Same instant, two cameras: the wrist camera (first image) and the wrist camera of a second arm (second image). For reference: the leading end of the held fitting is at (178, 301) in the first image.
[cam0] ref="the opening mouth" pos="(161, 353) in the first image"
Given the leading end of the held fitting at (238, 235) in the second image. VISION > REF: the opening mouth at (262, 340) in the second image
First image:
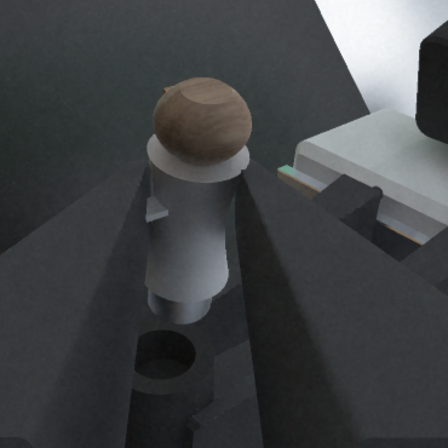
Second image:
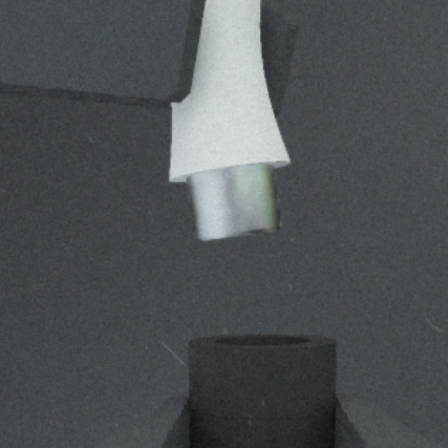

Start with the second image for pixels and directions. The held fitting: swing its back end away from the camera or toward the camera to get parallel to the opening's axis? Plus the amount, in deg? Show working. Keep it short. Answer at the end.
Tip at (238, 235)
30 mm back along its center line: (210, 31)
If it were straight, that would be at (237, 29)
The difference has a component of 0.6 px toward the camera
At about 1.75 px/mm, that's 0.6 / 1.75 = 0.3 mm
Its back end leans asin(0.3 / 30) = 1° that way, so its tip points away from the camera
Final answer: away, 1°

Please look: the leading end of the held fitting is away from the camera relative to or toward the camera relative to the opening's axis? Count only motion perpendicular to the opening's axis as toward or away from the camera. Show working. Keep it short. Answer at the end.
The second image: tip at (238, 235), opening at (262, 340)
The first image: tip at (178, 301), opening at (161, 353)
Let g be the gap along the axis, d the offset away from the second image's camera, and s the offset to the right in the second image
s ≈ -3.6 mm
In the second image it looks 16.4 mm out along the axis: 1.0 g + 0.1 d = 16.4
In the first image it looks 4.0 mm across the axis (right is positive): -0.77 d - 0.64 s = 4.0
Solving: g = 16.6 mm, d = -2.2 mm
Final answer: toward

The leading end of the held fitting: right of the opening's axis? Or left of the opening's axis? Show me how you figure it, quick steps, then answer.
Tip at (238, 235), opening at (262, 340)
Gap along the axis ≈ 16.6 mm
Pushed straight in, it lands at (239, 342)
Its miss has a component of 22.5 px left
Scale that way ≈ 6.21 px/mm
Offset = 22.5 / 6.21 = 3.6 mm
Final answer: left

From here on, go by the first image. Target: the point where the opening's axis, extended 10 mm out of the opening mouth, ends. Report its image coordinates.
(160, 320)

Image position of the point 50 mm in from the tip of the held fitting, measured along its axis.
(205, 101)

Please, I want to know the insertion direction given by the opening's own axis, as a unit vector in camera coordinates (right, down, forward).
[0.01, 0.85, 0.53]

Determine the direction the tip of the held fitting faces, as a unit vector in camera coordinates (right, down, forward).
[-0.09, 0.79, 0.60]

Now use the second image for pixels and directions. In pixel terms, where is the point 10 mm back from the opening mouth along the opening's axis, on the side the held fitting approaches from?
(262, 278)

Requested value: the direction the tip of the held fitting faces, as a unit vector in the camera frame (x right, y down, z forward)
[0.14, 0.97, 0.20]

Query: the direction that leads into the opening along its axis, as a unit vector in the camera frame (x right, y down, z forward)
[0.01, 0.98, 0.20]

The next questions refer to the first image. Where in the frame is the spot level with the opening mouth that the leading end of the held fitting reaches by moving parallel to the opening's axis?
(179, 357)

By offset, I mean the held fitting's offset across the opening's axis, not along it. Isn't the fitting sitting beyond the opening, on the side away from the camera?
No

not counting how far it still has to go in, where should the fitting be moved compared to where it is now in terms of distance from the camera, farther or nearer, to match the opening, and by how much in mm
farther, 1.3 mm
